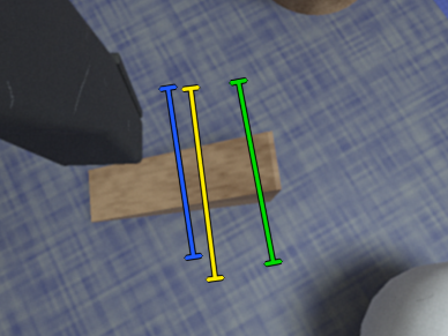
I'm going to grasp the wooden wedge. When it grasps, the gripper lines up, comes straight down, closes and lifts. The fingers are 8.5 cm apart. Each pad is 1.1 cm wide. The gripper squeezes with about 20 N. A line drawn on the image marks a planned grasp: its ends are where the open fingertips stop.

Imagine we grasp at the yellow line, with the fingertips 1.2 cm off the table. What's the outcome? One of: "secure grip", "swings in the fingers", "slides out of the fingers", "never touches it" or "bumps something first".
secure grip
